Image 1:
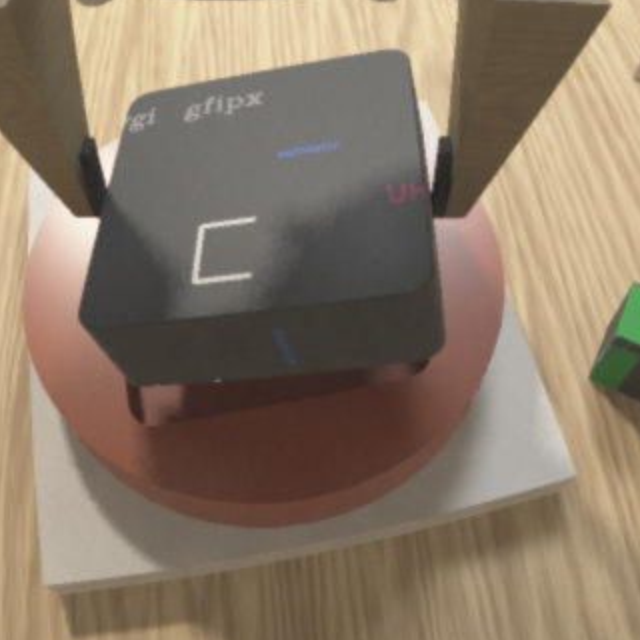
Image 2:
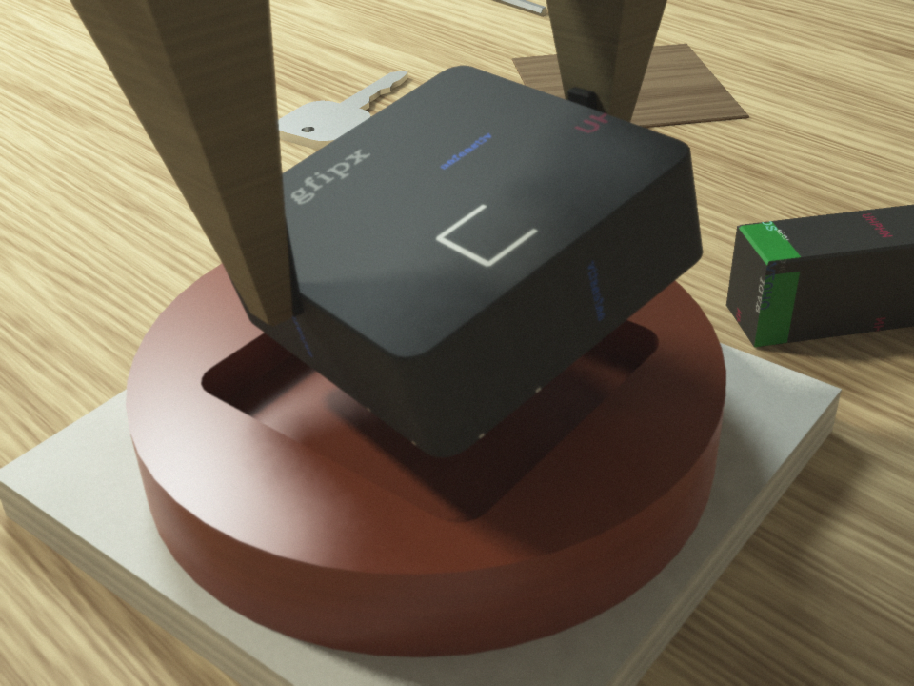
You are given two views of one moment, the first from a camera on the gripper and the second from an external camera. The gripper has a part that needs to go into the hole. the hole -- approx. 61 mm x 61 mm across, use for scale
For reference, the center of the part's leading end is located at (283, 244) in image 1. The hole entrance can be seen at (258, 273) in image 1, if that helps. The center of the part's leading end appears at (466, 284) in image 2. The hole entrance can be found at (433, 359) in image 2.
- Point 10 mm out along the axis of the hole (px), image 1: (254, 246)
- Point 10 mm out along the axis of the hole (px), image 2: (431, 312)
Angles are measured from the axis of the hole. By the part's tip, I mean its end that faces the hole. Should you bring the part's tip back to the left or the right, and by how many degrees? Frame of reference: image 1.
The left, 12.2°
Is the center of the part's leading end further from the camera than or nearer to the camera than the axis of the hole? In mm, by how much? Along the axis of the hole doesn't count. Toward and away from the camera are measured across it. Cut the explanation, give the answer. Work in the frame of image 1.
3.1 mm nearer
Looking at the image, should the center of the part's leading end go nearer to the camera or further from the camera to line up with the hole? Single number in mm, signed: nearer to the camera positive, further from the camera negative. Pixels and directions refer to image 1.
-3.1
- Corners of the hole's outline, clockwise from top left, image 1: (109, 188), (361, 145), (437, 370), (130, 430)
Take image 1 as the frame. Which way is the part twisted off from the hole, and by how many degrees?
Clockwise, 12.5°
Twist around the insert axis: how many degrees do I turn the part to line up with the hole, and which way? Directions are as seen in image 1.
12.5°, counterclockwise
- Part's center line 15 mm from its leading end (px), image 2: (445, 214)
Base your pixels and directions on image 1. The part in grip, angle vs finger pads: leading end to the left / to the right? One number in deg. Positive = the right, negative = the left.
12.7
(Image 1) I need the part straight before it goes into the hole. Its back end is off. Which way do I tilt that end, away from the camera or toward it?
Toward the camera.
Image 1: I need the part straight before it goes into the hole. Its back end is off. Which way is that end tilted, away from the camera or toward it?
Away from the camera.
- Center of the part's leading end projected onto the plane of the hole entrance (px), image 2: (468, 351)
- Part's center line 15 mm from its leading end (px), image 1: (262, 193)
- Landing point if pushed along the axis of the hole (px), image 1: (285, 283)
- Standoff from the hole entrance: 14.3 mm
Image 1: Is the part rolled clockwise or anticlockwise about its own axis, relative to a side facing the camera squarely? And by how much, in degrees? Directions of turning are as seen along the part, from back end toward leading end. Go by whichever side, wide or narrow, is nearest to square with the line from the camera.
19.6 deg clockwise
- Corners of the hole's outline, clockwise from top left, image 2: (187, 382), (411, 236), (670, 336), (465, 533)
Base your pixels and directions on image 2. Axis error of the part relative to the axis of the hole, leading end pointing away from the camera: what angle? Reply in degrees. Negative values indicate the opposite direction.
4.9
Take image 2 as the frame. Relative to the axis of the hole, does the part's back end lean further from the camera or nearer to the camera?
Nearer
